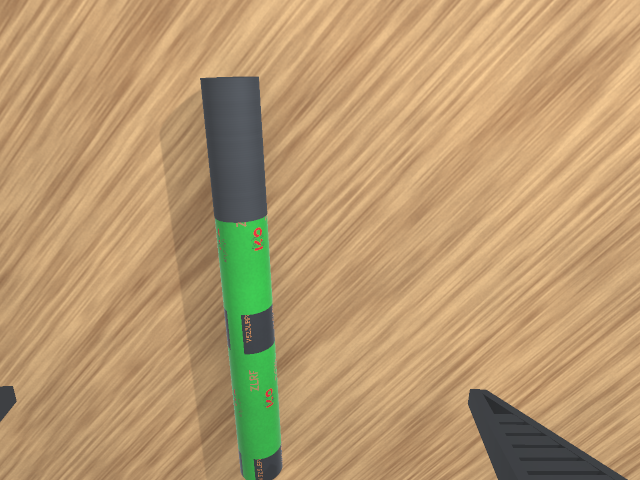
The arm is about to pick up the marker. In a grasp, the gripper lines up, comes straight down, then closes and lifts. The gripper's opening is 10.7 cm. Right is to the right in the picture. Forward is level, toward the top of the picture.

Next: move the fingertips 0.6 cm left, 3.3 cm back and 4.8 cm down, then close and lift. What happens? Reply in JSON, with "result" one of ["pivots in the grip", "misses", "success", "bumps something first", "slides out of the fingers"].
{"result": "success"}

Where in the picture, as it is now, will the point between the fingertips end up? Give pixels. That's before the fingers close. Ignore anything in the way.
[249, 383]

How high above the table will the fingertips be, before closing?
0.7 cm

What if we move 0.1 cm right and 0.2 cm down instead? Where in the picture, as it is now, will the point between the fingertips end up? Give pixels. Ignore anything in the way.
[247, 390]

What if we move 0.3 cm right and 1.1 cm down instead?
[262, 367]

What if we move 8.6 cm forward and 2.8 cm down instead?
[239, 7]
